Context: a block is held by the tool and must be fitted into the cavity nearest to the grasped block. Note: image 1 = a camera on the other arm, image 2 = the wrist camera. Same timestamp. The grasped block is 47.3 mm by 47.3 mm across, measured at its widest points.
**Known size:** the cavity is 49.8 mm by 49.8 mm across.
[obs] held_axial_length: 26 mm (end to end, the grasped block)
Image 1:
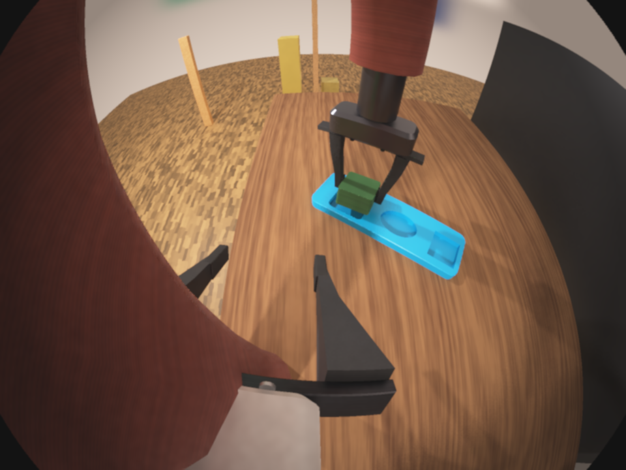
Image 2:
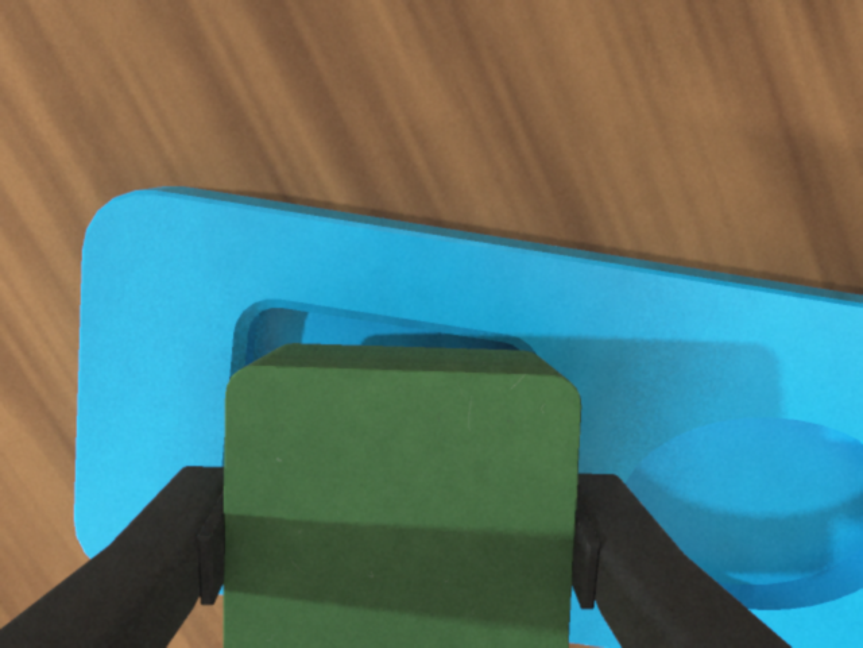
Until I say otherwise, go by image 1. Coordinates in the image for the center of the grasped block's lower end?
(356, 199)
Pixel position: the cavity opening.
(352, 200)
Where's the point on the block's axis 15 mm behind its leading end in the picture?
(358, 191)
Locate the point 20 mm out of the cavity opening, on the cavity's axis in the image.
(354, 190)
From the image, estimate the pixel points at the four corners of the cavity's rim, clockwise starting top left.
(345, 183), (375, 197), (360, 219), (328, 203)
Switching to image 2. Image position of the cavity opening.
(373, 459)
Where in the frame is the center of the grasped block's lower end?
(404, 482)
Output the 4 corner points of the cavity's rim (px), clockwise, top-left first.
(247, 305), (535, 350), (484, 597), (223, 560)
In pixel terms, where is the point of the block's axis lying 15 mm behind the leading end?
(402, 514)
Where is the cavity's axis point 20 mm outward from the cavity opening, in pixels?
(361, 518)
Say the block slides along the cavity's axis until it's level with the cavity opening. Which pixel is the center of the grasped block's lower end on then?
(406, 467)
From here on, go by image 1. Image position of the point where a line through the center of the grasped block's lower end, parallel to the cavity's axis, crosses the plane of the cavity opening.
(356, 202)
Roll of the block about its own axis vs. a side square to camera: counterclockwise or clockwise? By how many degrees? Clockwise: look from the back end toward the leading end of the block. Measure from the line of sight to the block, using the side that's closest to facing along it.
10.0° clockwise
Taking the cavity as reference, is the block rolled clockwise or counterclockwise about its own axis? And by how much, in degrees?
7.1° counterclockwise
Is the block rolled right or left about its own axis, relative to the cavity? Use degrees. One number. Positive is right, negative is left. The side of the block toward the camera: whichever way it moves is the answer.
+7.1
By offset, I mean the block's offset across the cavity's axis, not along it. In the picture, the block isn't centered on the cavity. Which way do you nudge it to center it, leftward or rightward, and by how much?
Leftward, 5.6 mm
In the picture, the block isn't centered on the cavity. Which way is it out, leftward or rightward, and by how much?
Rightward, 5.6 mm
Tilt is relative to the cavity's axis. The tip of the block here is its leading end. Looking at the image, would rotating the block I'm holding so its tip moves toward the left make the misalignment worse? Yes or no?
Yes
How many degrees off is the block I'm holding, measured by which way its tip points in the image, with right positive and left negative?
-2.5°
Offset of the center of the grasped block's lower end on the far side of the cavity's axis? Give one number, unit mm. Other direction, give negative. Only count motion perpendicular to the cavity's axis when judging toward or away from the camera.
-2.7
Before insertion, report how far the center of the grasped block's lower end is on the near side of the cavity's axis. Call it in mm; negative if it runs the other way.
+2.7
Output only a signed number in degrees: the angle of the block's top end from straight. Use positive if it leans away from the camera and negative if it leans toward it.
9.2
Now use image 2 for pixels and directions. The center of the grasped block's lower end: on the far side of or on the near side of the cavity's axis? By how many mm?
0.7 mm to the far side
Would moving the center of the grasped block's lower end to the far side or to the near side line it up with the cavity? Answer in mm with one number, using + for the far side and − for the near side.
-0.7
